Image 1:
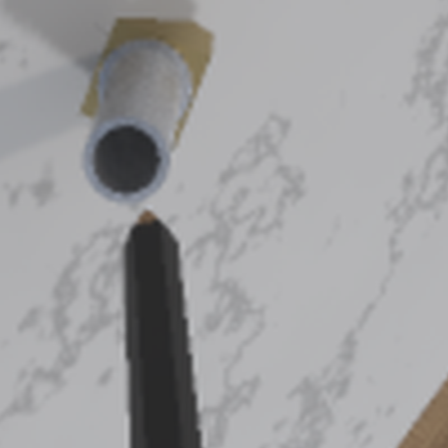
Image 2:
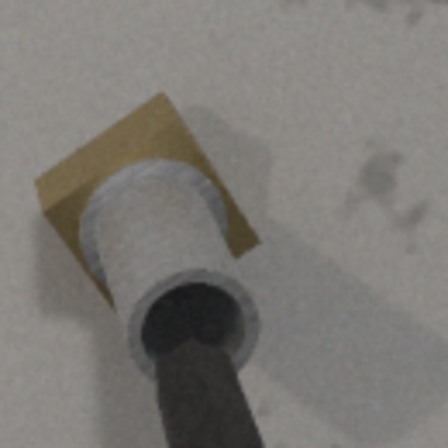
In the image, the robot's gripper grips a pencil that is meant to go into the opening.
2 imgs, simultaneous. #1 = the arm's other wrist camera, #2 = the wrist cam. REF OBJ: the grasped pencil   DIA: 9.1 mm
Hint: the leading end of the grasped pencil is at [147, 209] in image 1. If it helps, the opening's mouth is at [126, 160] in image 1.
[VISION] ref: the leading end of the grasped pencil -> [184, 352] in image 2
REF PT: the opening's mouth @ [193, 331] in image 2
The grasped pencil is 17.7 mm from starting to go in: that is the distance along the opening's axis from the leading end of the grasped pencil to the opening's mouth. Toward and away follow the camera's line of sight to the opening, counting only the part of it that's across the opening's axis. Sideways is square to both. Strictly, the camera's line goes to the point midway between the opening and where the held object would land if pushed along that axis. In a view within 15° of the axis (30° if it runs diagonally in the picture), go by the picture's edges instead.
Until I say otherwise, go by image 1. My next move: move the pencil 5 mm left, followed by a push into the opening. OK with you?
Not yet. Swing the pencil's tail end 8° left and 2° to the near side, pivoting on its leading end. Then make that move, and guide it straight in.
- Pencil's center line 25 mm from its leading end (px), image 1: [153, 288]
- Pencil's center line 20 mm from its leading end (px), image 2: [199, 397]
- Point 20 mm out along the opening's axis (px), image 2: [217, 392]
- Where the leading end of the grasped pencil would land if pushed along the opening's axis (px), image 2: [164, 299]
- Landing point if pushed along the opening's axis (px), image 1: [155, 168]
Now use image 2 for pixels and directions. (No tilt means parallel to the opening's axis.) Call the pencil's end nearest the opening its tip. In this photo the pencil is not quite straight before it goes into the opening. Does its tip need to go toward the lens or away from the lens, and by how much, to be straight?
Toward the lens, 8°
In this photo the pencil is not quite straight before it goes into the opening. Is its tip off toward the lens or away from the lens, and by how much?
Away from the lens, 8°
